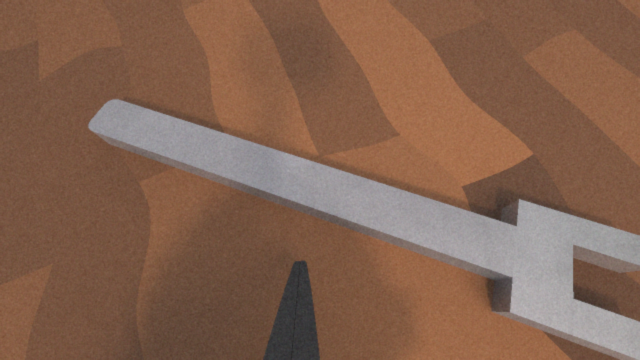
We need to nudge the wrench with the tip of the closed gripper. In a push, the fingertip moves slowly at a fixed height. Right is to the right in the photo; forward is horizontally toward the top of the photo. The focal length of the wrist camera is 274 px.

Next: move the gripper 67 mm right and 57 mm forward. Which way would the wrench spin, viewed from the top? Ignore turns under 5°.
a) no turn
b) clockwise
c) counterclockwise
c

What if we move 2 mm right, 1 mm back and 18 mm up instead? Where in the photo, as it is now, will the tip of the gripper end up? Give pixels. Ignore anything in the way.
(301, 260)
